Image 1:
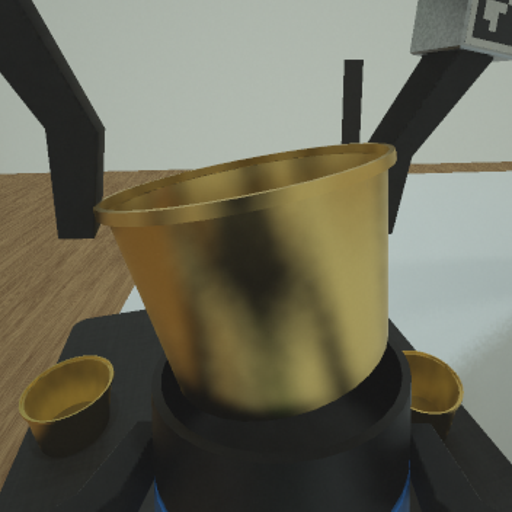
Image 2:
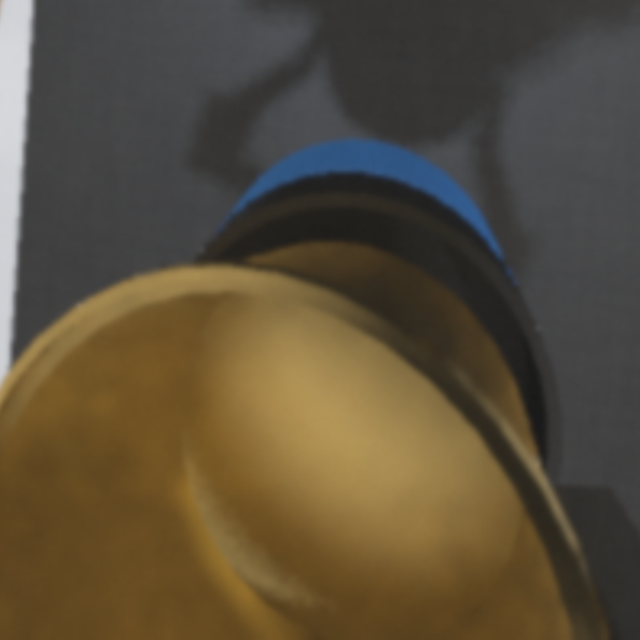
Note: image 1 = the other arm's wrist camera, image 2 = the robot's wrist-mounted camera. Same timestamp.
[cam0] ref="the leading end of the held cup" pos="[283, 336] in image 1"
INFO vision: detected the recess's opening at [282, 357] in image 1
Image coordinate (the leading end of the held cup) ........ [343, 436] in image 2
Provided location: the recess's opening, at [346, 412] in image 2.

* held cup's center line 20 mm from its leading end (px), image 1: [265, 246]
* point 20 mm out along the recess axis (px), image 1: [282, 264]
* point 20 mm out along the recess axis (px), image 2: [337, 506]
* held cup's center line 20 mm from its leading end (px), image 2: [294, 534]
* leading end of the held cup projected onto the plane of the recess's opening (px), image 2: [345, 417]
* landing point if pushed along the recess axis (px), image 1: [283, 358]
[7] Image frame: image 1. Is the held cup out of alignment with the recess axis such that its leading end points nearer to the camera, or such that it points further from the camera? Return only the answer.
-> further
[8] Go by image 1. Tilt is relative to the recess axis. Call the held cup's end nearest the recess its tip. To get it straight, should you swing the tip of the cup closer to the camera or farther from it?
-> closer
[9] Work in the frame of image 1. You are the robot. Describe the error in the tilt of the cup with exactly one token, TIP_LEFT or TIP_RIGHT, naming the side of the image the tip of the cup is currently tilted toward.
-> TIP_RIGHT
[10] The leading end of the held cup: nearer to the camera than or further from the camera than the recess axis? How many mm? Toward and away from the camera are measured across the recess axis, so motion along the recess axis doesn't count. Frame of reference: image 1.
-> 0.5 mm nearer
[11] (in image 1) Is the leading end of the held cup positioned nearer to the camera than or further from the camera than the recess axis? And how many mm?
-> 0.5 mm nearer
